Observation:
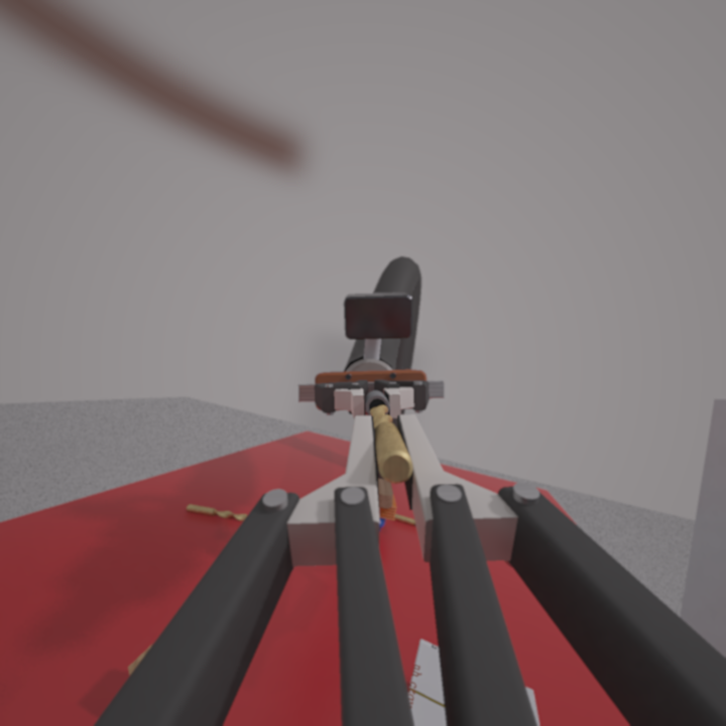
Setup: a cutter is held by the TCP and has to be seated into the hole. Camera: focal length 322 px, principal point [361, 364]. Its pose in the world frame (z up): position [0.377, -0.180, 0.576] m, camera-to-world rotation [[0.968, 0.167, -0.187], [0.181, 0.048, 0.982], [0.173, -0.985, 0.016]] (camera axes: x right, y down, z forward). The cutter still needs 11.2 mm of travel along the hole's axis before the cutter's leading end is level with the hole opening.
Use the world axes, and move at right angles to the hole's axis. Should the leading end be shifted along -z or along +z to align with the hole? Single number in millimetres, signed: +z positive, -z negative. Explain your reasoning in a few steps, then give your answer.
Move right ≈ -0.1 mm, along [0.97, 0.18, 0.17]
Move down in the image ≈ -0.1 mm, along [0.17, 0.04, -0.98]
z: -0.1 × 0.17 + -0.1 × -0.98 = 0.1 mm
Answer: 0.1

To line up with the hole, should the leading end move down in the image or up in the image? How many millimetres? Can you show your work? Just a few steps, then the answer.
Leading end at [379, 410], hole at [377, 407]
Gap along the axis ≈ 11.2 mm
Pushed straight in, it lands at [377, 407]
Its miss has a component of 0.2 px down in the image
Scale that way ≈ 2.21 px/mm
Offset = 0.2 / 2.21 = 0.1 mm
Answer: up, 0.1 mm

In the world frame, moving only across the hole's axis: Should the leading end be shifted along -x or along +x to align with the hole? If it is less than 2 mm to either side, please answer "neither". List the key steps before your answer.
Move right ≈ -0.1 mm, along [0.97, 0.18, 0.17]
Move down in the image ≈ -0.1 mm, along [0.17, 0.04, -0.98]
x: -0.1 × 0.97 + -0.1 × 0.17 = -0.1 mm
Answer: neither

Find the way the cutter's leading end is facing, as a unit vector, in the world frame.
[-0.20, 0.98, 0.06]

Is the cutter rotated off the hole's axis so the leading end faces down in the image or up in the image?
up

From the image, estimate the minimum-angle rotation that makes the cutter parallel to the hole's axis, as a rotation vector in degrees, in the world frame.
[-3, 0, -1]

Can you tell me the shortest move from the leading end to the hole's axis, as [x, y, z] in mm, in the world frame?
[-0.1, 0.0, 0.1]

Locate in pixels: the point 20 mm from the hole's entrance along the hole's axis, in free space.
[379, 413]

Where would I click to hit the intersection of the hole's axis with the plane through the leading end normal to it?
[378, 410]

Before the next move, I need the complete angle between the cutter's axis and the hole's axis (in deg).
3°
